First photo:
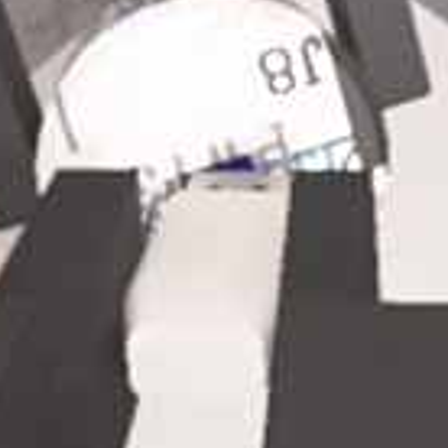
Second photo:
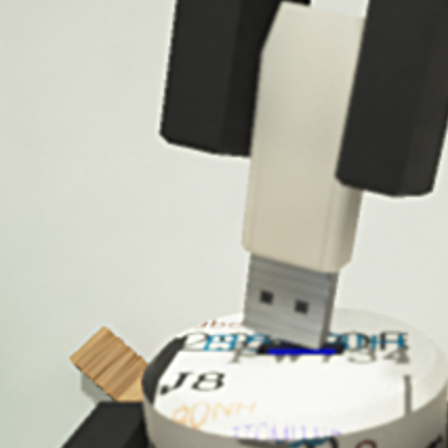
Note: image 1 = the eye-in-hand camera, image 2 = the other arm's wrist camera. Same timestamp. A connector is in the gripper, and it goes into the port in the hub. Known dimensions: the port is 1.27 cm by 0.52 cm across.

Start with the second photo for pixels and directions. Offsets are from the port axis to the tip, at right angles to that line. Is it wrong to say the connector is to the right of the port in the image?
Yes
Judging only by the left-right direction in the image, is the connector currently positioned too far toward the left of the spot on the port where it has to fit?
Yes
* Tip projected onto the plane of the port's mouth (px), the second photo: (285, 345)
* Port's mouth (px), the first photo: (219, 183)
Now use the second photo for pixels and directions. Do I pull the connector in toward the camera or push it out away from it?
Pull it in toward the camera, 1 mm.
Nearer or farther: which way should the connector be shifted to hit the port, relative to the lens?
Nearer
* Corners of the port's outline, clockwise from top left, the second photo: (260, 342), (345, 342), (344, 355), (254, 355)
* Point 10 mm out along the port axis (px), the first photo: (225, 207)
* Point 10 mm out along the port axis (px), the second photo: (297, 282)
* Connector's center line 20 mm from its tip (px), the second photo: (304, 199)
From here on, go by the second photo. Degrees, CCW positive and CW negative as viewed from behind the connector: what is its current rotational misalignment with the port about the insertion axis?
-16°
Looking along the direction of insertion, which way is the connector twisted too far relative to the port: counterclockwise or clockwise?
clockwise
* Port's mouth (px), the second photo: (301, 348)
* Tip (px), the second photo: (284, 334)
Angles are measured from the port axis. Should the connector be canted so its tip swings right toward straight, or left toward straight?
Right
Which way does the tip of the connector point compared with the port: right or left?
Left
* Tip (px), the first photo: (241, 189)
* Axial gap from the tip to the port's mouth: 2 mm
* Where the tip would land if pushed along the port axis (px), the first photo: (240, 185)
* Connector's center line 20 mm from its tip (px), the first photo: (224, 255)
